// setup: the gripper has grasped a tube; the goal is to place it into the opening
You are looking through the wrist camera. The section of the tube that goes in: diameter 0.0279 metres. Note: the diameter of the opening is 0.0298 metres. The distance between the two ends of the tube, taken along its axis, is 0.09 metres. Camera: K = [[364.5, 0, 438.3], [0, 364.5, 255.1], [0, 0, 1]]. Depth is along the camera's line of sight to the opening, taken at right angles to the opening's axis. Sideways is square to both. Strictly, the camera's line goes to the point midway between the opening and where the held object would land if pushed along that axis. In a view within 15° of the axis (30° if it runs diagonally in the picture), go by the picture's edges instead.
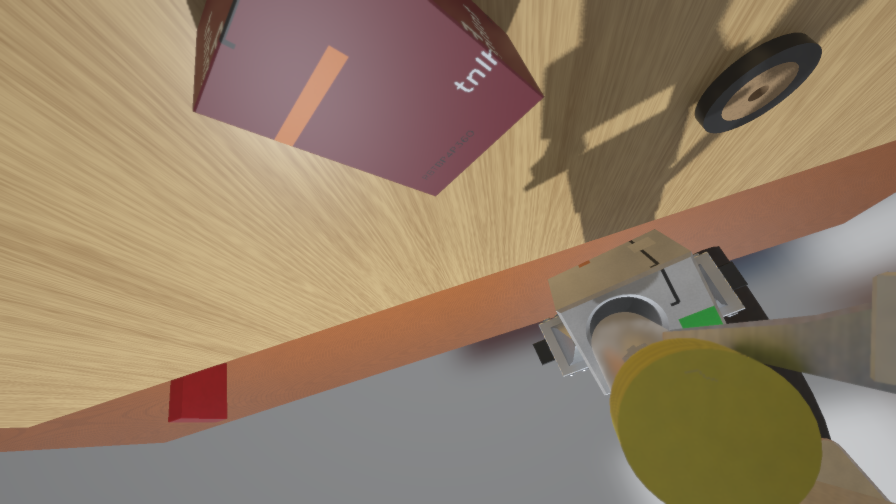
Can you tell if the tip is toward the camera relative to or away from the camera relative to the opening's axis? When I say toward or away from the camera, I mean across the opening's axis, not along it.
away

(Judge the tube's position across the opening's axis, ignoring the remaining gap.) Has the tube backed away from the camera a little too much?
Yes

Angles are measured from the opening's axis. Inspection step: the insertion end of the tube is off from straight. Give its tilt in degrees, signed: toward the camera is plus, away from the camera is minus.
-20°

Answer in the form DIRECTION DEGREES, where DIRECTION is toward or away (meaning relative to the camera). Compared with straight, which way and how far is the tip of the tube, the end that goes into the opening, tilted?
away 20

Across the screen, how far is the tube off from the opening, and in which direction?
3.1 mm to the left
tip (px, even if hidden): (626, 344)
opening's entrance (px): (626, 329)
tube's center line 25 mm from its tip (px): (639, 358)
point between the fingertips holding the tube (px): (664, 390)
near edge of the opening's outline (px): (610, 302)
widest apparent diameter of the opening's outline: 73 px
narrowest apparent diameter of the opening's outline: 60 px
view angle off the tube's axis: 14 degrees
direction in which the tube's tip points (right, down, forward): [0.30, 0.03, 0.95]
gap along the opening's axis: 5.7 mm
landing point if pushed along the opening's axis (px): (622, 337)
